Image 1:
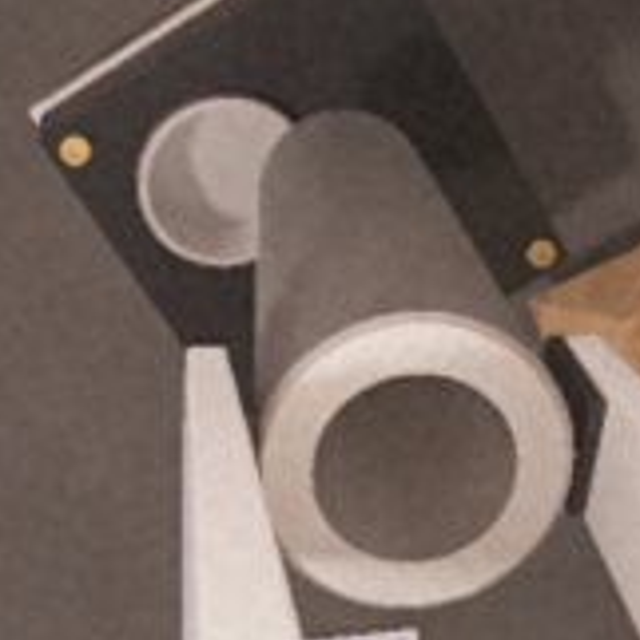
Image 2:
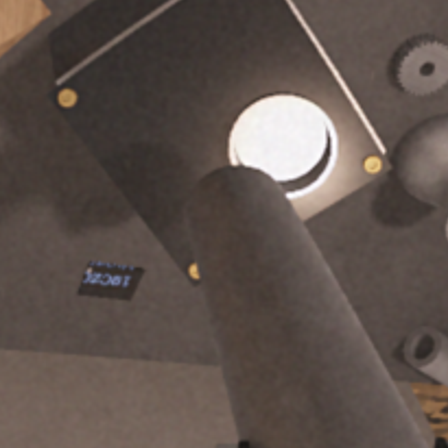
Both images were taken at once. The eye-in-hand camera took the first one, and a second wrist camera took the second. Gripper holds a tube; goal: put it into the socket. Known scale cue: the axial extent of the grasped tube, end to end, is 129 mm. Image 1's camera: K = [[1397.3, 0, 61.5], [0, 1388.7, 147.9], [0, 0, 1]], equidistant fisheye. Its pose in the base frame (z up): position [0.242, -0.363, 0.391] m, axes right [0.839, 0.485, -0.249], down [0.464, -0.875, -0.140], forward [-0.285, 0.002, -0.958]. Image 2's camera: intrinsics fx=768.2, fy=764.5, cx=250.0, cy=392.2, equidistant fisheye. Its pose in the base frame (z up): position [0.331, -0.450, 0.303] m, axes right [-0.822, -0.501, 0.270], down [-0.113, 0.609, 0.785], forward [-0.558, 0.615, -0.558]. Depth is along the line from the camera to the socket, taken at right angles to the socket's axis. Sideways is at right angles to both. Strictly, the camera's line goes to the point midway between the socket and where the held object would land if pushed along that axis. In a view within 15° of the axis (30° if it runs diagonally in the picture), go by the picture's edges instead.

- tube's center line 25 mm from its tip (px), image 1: (350, 223)
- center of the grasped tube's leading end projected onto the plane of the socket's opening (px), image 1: (303, 137)
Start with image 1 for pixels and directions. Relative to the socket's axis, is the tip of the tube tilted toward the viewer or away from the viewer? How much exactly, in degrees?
8° away
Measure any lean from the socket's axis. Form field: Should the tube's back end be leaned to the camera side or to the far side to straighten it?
The back end should be leaned 8° to the far side.
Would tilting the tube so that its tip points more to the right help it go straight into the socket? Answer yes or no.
no
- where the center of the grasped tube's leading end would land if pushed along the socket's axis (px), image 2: (235, 176)
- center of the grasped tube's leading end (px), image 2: (236, 213)
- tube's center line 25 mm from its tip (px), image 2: (251, 248)
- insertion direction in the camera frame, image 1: [0.00, -0.25, 0.97]
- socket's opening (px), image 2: (283, 148)
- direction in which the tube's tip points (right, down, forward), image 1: [0.14, -0.17, 0.98]
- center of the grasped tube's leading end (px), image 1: (342, 192)
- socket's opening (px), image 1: (226, 183)
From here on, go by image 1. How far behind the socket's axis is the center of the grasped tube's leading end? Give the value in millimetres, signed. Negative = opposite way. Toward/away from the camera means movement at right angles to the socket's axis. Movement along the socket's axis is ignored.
-0.8
